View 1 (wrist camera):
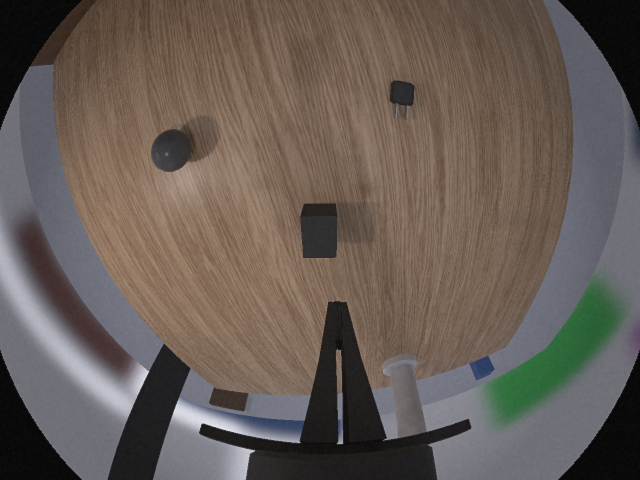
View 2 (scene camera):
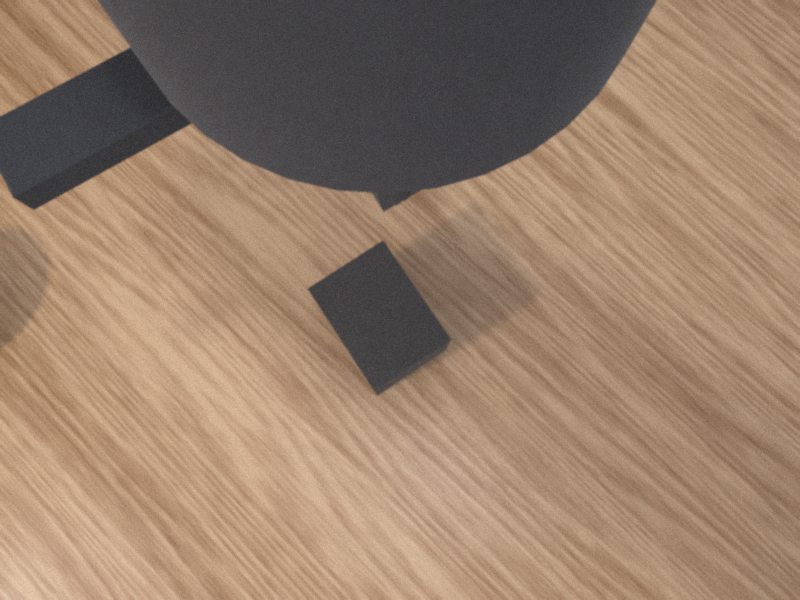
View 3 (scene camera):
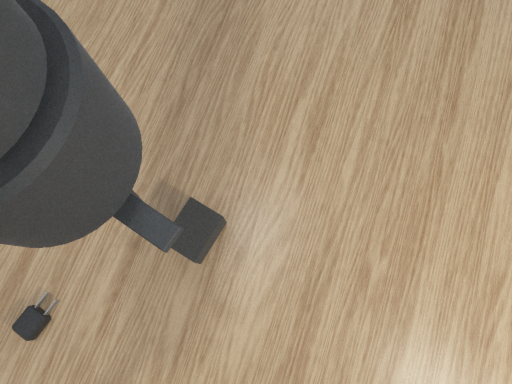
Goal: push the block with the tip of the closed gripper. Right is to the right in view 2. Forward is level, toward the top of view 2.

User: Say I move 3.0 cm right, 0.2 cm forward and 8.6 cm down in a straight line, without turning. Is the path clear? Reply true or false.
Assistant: true
